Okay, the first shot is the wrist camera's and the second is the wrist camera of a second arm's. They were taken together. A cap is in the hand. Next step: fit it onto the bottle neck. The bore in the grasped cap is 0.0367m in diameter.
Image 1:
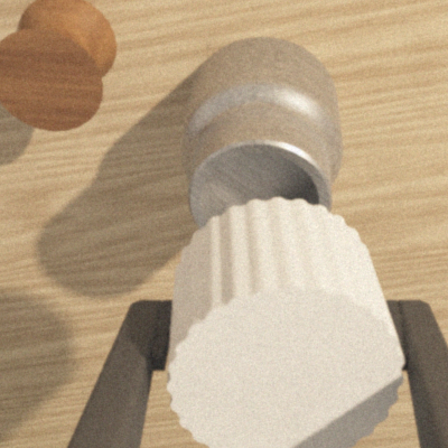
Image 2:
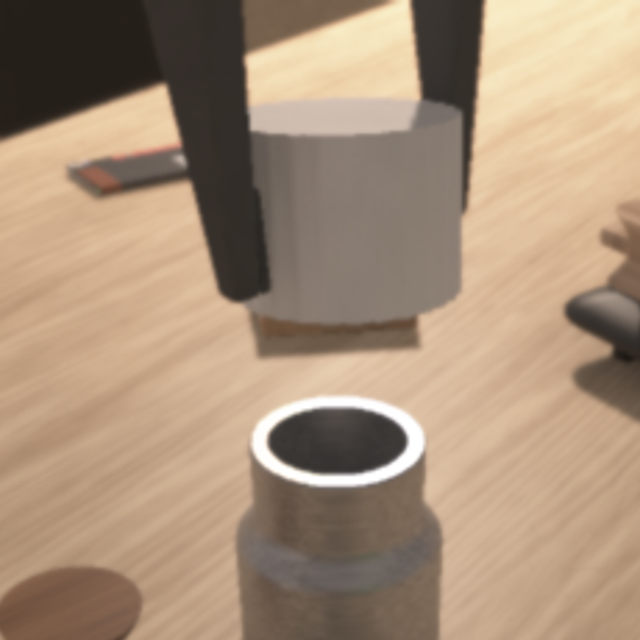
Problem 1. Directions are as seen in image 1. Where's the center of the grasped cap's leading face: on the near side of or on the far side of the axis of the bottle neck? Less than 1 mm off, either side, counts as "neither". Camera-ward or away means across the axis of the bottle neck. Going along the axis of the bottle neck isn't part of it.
neither

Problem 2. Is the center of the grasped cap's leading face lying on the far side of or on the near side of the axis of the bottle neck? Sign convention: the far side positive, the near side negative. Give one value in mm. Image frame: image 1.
-0.4

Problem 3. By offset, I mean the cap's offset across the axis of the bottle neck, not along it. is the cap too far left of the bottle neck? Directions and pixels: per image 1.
no

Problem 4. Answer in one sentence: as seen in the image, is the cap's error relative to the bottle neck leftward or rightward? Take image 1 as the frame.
Its error is rightward.

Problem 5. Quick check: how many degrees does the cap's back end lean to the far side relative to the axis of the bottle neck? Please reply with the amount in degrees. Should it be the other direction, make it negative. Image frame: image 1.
-7

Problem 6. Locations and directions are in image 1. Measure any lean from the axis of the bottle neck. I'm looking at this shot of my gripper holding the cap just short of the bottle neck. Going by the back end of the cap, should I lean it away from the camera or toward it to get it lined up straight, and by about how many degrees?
Away from the camera, 7°

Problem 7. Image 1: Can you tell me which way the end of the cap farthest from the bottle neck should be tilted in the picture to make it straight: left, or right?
Left

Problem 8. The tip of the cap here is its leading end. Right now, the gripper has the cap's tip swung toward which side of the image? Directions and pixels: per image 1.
Left
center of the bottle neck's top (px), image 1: (260, 203)
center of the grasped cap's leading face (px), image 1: (274, 285)
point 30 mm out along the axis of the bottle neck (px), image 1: (257, 287)
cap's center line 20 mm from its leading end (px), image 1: (282, 346)
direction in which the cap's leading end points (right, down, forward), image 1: [-0.08, -0.53, 0.85]
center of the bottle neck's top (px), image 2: (337, 439)
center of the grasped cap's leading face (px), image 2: (348, 291)
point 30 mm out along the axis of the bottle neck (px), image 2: (335, 294)
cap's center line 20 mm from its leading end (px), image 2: (343, 177)
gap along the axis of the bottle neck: 29.6 mm
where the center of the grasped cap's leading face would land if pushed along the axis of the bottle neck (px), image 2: (349, 432)
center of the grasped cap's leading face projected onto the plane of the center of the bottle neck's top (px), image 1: (274, 202)
